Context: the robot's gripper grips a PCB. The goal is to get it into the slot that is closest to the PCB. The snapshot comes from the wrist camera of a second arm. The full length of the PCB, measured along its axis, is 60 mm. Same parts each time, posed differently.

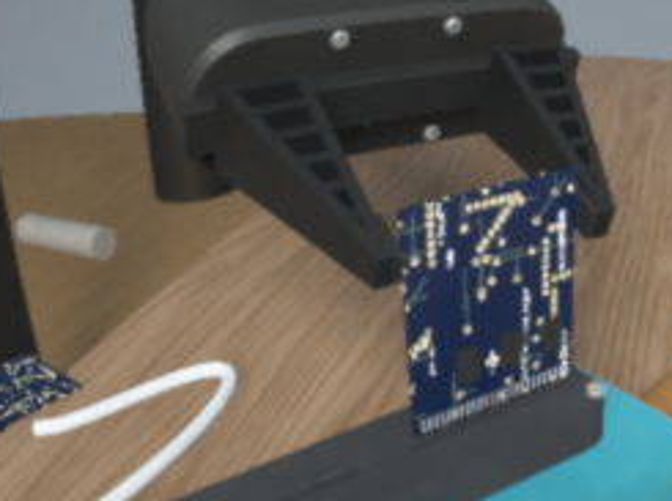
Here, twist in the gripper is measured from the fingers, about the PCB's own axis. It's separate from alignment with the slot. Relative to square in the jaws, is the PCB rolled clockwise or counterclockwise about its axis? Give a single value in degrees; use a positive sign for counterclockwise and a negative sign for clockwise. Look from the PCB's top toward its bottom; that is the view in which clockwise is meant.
7
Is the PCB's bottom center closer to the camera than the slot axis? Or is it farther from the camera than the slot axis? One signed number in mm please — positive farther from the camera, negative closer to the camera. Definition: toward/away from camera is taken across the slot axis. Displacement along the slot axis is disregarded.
0.5
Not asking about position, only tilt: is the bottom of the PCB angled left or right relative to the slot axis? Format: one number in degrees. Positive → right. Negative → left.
0
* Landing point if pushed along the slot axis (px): (496, 411)

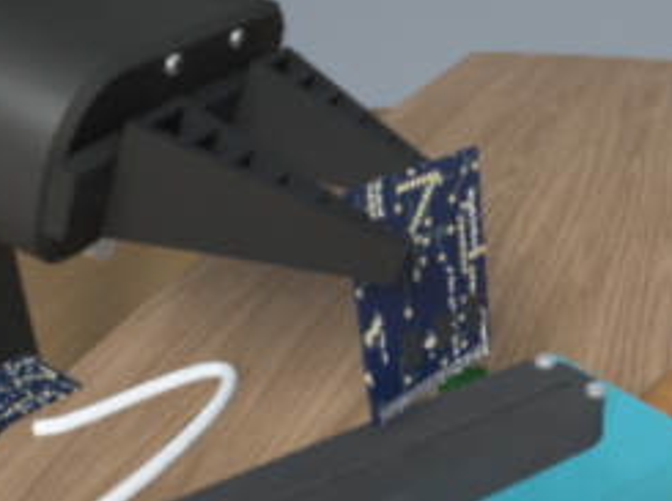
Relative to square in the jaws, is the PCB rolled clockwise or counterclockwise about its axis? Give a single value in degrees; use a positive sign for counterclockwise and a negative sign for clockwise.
-22
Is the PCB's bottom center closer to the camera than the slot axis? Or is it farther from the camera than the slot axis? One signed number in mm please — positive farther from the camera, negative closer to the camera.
5.3
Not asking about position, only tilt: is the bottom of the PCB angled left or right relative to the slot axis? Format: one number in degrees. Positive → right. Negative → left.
2
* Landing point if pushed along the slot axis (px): (437, 405)

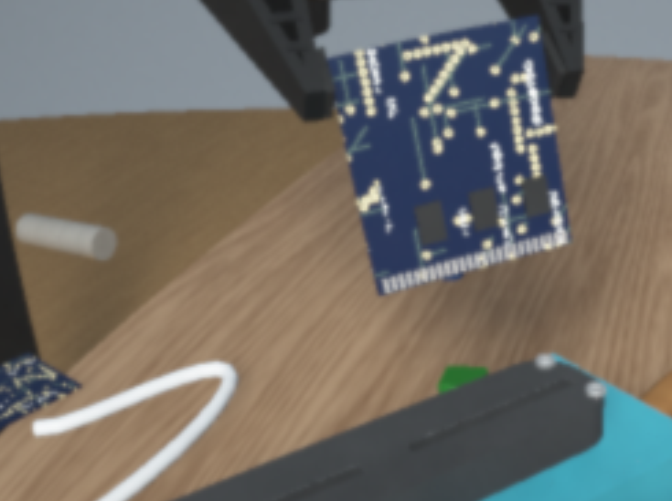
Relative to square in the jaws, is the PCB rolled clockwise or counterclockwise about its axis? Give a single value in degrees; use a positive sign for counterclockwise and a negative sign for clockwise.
-1
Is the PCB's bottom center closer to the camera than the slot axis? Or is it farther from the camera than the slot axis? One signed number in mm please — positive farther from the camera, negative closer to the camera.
5.3
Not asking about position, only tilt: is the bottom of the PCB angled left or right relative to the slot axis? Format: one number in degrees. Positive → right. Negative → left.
9
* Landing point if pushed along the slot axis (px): (481, 402)

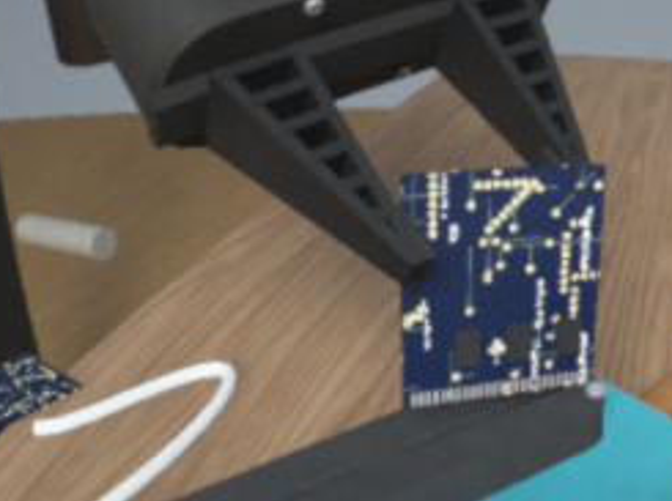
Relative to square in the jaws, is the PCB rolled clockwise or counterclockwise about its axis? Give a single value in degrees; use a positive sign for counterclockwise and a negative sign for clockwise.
-16
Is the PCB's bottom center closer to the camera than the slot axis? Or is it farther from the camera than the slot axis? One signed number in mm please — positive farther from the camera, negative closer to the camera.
-2.8
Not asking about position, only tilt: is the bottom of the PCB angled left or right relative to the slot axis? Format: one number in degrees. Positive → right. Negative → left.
-2
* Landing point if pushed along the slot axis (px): (500, 417)

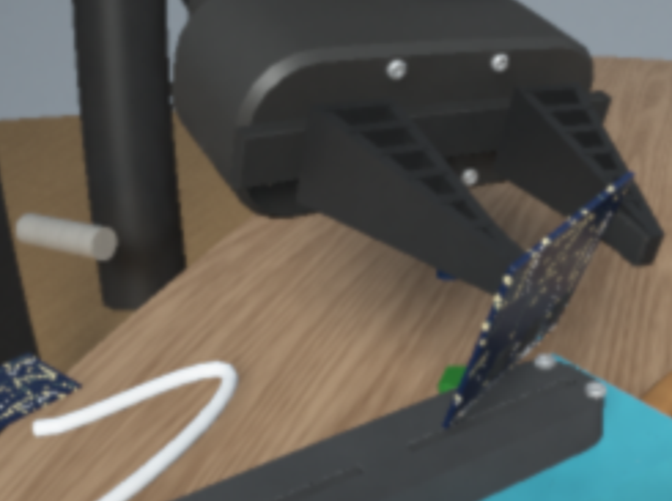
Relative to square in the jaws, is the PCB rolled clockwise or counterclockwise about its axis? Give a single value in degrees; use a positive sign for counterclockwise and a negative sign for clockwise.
21
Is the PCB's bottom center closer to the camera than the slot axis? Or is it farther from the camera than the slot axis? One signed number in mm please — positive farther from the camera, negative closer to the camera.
6.6
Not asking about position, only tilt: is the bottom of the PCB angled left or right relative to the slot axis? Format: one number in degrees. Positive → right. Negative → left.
-17
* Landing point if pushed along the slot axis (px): (503, 399)

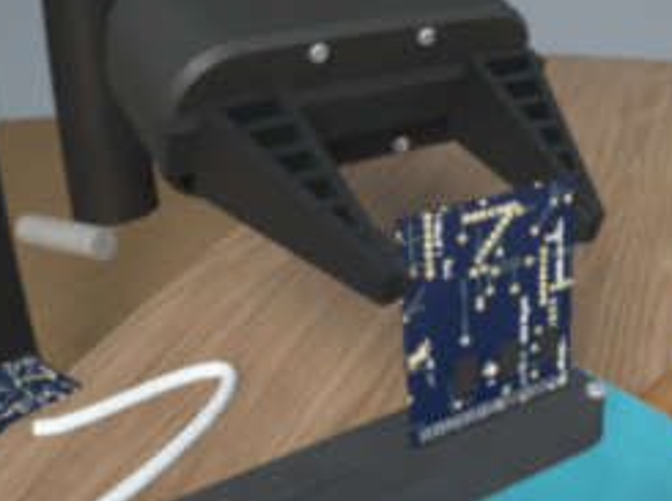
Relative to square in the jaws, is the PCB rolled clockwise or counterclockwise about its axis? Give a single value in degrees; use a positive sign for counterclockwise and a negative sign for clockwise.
0
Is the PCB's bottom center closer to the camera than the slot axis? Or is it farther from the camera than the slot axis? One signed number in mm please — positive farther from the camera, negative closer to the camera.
0.0
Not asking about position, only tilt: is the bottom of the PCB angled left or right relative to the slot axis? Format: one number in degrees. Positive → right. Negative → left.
0
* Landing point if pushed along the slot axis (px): (494, 412)
